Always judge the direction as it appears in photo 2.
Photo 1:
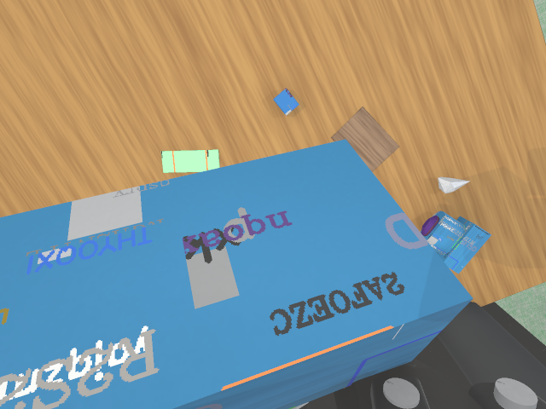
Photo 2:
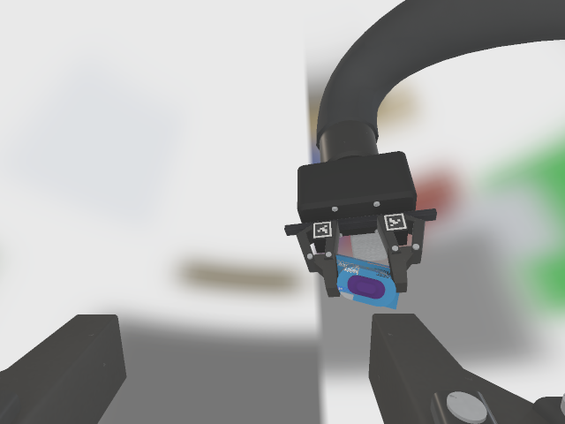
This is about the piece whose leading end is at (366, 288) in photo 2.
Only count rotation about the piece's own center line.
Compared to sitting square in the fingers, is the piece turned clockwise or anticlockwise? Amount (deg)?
Clockwise, 18.5 degrees

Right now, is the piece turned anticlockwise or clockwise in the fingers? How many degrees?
Clockwise, 18.5 degrees

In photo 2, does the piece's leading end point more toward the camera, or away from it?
Toward
